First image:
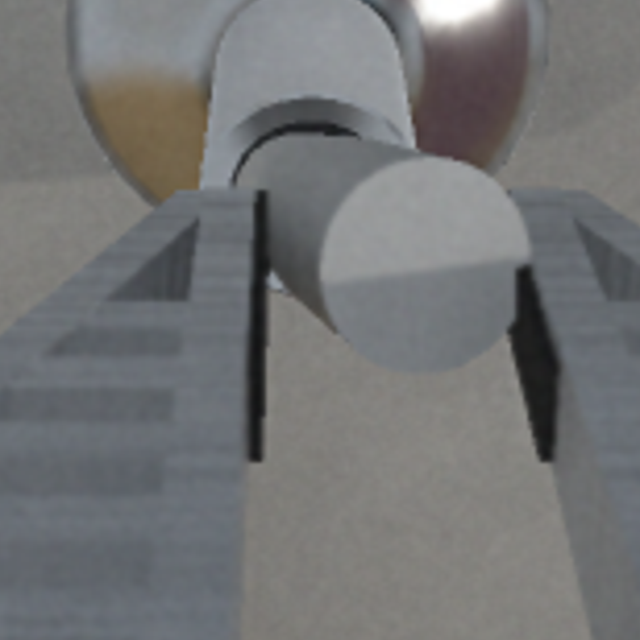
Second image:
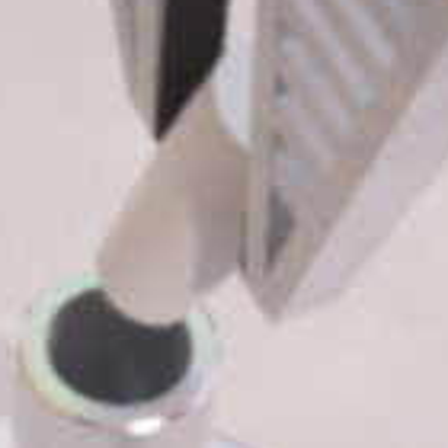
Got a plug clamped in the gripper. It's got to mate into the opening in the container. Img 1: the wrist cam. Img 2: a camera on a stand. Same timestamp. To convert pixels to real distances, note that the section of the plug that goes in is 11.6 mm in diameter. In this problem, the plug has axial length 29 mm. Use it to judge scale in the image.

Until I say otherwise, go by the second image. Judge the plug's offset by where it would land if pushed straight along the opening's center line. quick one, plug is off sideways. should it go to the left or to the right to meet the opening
to the left
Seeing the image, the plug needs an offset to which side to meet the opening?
The left
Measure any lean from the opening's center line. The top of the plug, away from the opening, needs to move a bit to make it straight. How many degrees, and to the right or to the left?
19.4° to the left
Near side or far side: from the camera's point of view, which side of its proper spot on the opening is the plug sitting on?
Far side
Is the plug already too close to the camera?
No
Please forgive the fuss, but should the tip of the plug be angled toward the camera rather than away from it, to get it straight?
Yes
